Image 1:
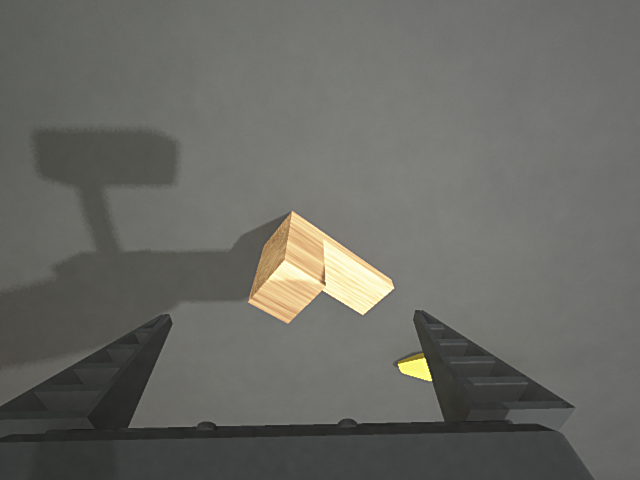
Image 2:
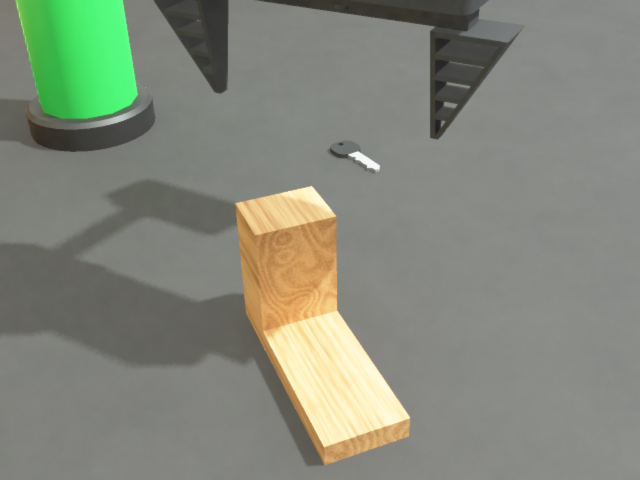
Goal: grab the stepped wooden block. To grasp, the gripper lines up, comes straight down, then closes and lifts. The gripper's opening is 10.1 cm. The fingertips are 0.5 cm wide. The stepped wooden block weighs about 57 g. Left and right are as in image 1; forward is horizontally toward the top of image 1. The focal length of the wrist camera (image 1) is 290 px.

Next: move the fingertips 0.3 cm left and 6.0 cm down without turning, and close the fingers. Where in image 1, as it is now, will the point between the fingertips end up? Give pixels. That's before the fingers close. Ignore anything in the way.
[294, 243]

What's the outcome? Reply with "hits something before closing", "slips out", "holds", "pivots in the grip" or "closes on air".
slips out

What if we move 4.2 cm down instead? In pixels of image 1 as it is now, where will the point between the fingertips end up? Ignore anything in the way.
[298, 260]

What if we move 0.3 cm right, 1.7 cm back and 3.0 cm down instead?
[303, 299]

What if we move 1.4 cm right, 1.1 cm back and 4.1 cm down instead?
[323, 277]

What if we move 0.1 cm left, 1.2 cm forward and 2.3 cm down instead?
[293, 261]

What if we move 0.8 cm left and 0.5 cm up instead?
[272, 325]

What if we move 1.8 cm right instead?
[337, 316]

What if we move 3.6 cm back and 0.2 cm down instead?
[296, 368]
